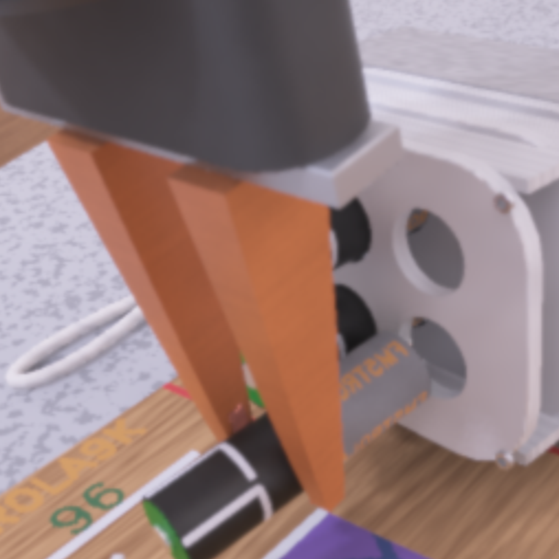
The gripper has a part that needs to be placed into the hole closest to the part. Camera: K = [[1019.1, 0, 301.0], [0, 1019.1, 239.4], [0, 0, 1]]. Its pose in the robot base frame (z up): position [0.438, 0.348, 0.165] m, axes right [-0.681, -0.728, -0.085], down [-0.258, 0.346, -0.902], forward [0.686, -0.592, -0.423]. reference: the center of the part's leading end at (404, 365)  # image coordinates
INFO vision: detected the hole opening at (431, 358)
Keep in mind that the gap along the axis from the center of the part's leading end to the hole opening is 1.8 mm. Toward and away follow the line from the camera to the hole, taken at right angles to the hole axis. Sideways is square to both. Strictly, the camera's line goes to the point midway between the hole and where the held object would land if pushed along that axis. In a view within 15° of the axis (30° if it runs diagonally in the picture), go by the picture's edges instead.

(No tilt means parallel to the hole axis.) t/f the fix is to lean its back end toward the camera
true
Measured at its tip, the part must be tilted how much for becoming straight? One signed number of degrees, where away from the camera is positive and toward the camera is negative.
+11°
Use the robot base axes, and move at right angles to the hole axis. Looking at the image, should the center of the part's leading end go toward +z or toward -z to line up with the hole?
+z
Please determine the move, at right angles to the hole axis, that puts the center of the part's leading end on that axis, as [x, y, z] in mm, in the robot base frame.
[-6.5, 0.0, 3.4]
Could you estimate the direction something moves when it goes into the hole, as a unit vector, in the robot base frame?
[0.00, -1.00, 0.00]
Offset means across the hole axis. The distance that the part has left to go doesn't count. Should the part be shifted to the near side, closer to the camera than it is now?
Yes
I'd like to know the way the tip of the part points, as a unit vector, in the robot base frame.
[-0.11, -0.98, 0.18]
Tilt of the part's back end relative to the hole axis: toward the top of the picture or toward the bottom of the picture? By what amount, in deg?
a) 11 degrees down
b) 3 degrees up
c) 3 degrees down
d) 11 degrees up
c
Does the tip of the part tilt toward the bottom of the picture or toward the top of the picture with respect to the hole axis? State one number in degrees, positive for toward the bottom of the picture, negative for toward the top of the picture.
-3
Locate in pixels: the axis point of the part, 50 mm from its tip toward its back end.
(226, 492)
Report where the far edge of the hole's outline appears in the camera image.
(407, 373)
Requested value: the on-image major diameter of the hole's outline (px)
91 px
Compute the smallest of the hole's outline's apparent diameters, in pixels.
57 px
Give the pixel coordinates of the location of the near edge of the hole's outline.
(456, 342)
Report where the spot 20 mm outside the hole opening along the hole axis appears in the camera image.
(369, 398)
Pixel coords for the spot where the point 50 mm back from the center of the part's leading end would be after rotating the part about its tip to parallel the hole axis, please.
(234, 471)
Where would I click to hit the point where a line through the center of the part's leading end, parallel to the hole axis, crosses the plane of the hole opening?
(409, 361)
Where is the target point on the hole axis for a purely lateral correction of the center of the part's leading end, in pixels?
(425, 361)
